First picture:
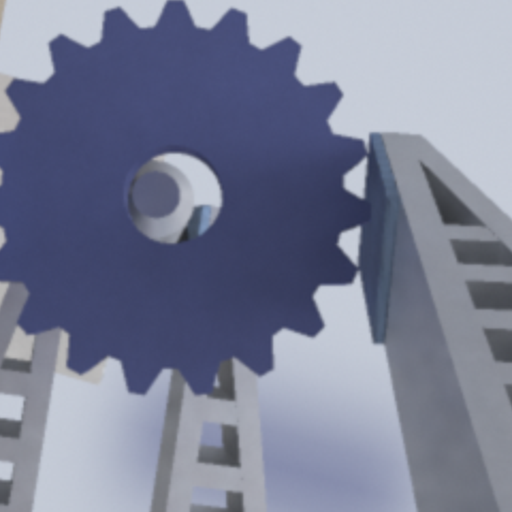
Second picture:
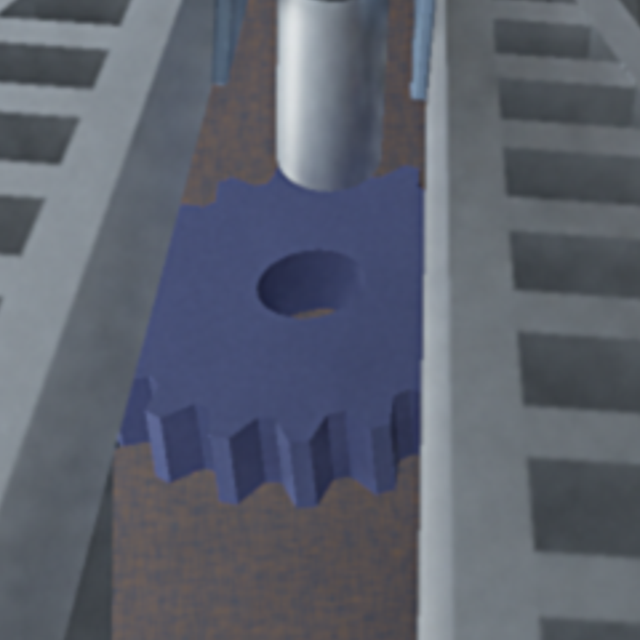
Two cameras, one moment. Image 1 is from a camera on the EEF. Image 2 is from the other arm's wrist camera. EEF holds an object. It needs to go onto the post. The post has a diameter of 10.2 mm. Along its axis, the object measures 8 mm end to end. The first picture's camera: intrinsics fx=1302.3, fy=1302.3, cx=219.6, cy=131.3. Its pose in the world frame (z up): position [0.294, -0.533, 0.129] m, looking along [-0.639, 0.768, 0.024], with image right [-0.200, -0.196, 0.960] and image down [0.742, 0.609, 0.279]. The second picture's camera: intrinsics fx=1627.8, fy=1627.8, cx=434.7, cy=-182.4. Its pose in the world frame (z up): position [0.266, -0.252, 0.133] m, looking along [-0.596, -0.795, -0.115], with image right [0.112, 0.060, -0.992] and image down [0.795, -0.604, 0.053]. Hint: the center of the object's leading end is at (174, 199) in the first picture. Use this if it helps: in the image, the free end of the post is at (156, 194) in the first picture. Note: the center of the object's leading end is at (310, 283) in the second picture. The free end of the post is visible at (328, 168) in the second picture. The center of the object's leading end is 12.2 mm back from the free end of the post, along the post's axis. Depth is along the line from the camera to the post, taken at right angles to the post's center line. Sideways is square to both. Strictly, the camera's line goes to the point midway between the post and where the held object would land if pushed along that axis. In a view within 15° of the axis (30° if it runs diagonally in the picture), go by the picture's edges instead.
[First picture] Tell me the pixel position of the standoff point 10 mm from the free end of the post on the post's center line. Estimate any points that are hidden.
(165, 173)
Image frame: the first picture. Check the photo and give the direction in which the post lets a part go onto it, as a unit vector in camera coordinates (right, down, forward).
[-0.15, 0.30, 0.94]
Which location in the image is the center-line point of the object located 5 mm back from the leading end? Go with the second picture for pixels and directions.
(314, 323)
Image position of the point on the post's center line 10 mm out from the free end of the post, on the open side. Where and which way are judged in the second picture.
(326, 240)
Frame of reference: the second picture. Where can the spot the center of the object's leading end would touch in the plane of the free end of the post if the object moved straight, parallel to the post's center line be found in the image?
(312, 195)
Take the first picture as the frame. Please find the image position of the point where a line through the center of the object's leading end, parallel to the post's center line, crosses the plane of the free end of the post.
(162, 224)
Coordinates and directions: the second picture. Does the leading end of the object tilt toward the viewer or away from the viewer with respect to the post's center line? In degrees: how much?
Away, 11°
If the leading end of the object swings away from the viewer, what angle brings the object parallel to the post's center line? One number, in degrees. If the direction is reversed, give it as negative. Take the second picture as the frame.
-11
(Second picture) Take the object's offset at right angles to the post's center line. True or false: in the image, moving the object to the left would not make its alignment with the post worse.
False
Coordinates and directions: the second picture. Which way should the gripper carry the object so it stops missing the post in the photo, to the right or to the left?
It should carry it to the right.
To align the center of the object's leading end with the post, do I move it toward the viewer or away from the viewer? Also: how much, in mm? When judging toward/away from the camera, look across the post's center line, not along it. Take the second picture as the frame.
Away, 3.6 mm
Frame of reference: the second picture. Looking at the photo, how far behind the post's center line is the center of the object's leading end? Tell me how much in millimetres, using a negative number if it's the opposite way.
-3.6
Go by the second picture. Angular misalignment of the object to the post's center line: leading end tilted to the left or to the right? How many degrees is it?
Left, 6°
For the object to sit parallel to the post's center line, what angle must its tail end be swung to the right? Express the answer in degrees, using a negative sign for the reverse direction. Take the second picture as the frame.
-6
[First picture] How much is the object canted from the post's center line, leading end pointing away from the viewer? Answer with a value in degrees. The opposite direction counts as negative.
12
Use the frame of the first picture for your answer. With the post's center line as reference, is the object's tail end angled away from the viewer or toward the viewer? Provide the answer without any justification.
Toward
